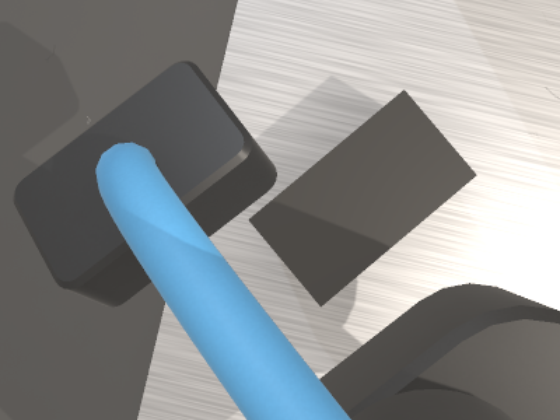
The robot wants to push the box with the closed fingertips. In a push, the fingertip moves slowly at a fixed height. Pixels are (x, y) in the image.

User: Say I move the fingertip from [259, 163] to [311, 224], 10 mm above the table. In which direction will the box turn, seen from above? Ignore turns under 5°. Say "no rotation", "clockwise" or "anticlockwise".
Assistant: anticlockwise
